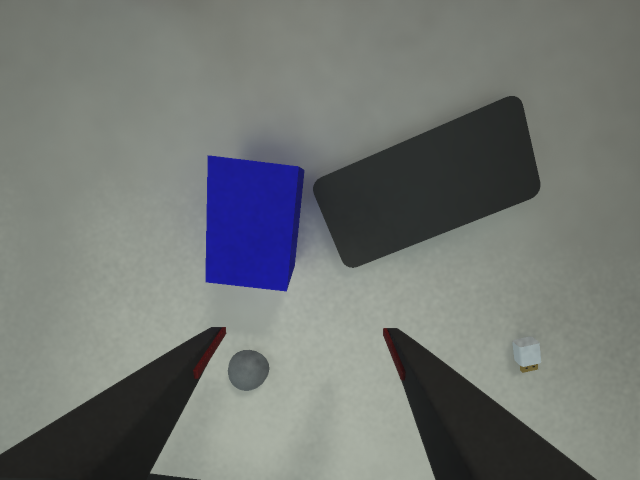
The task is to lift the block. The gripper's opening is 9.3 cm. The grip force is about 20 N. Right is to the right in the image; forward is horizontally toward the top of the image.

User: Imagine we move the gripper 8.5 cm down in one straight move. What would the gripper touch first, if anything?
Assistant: The table
